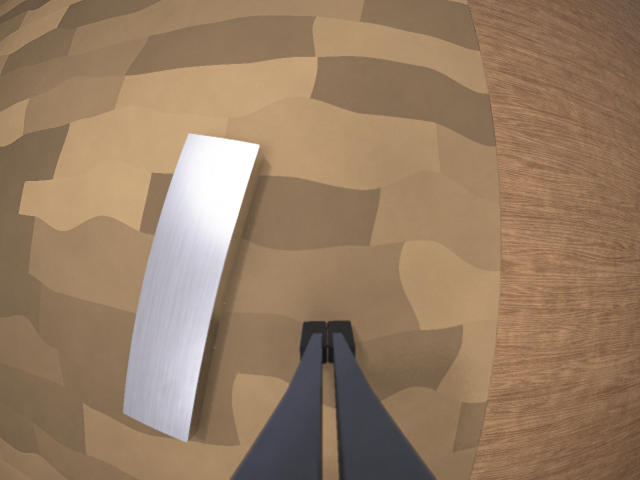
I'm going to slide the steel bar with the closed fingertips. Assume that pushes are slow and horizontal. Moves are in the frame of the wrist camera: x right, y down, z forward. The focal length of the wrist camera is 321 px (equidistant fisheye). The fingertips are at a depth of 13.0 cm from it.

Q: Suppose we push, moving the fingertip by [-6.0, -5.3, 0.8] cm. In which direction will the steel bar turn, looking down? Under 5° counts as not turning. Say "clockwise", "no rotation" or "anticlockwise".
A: anticlockwise
